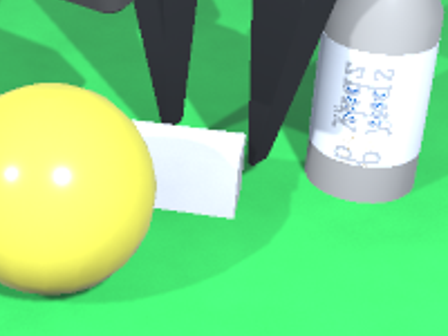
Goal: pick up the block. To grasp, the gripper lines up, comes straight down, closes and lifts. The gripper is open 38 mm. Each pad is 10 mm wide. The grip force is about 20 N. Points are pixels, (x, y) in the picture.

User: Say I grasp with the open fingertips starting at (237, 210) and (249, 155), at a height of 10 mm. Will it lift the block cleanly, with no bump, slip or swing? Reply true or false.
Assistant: true
